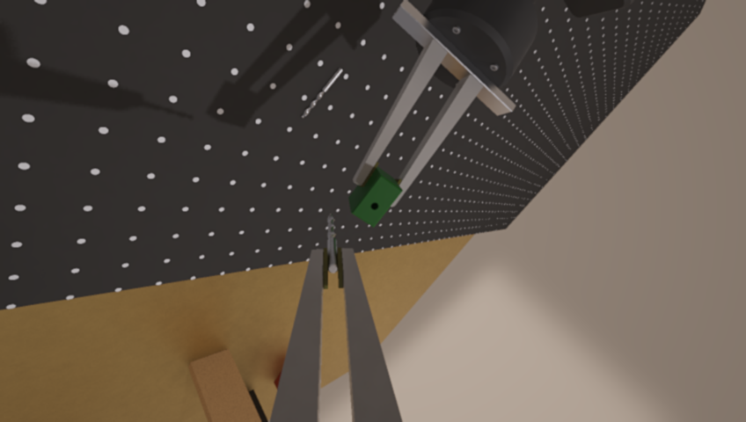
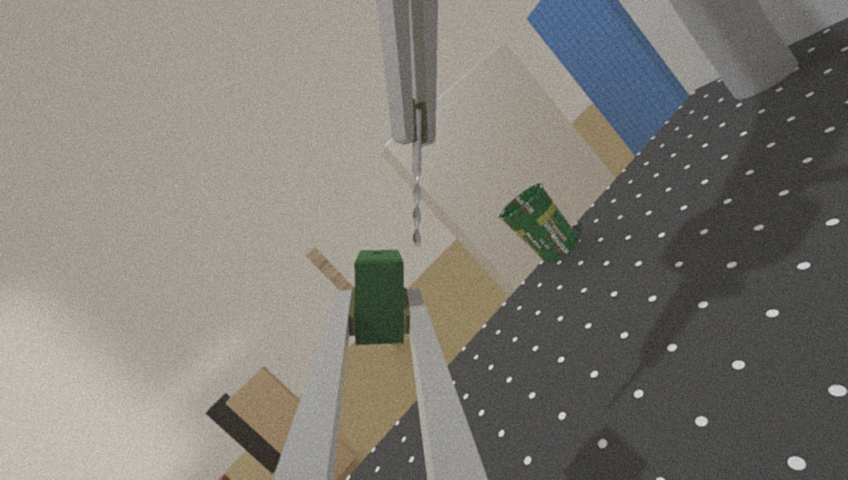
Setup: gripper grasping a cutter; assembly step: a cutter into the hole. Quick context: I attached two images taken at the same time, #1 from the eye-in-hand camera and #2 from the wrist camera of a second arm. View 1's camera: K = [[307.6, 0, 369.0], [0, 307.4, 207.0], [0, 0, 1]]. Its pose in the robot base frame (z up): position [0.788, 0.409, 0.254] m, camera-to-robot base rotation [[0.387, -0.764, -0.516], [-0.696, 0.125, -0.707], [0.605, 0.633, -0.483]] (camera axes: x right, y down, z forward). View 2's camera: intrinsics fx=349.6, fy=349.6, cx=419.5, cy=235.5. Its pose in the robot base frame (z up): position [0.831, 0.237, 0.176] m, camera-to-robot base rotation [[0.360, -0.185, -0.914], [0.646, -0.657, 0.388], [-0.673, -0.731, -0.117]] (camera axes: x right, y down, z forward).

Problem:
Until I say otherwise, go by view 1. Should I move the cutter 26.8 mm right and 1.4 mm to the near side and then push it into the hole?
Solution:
Yes. It's already straight, so go ahead.
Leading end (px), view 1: (331, 216)
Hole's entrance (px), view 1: (374, 206)
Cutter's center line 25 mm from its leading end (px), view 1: (331, 233)
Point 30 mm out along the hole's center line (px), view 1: (382, 226)
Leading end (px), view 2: (416, 246)
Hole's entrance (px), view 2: (378, 253)
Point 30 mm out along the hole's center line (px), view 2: (377, 177)
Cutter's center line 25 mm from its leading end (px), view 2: (416, 192)
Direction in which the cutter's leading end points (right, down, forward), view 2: [0.00, 0.99, 0.11]
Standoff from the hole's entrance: 0.2 mm
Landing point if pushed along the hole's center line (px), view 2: (416, 246)
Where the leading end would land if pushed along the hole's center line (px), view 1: (331, 216)
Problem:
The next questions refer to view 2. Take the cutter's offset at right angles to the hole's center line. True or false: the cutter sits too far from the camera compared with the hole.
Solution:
True
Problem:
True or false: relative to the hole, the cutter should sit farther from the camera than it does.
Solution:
False
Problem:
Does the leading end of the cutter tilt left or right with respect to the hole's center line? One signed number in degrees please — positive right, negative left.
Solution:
0
